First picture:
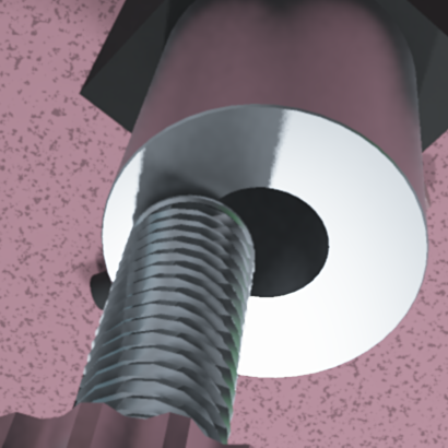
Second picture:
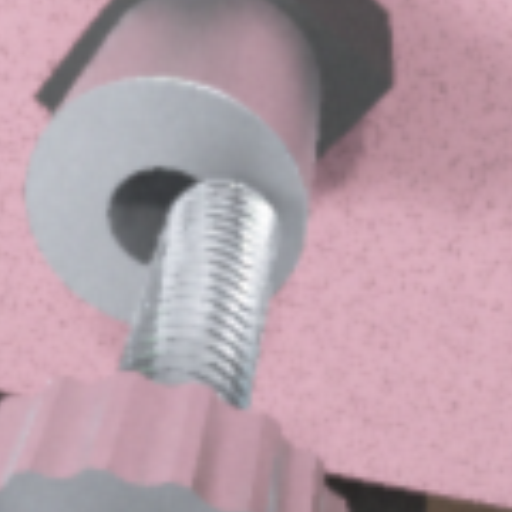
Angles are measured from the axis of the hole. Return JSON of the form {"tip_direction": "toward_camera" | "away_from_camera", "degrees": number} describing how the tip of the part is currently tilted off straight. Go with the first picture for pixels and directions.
{"tip_direction": "away_from_camera", "degrees": 3}
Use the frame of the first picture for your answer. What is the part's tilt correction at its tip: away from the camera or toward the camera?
The tip needs 3° toward the camera.
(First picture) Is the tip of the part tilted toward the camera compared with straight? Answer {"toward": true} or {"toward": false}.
{"toward": false}
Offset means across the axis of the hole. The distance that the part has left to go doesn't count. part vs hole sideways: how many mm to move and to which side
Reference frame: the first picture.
11 mm, right
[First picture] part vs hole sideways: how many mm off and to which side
11 mm, left
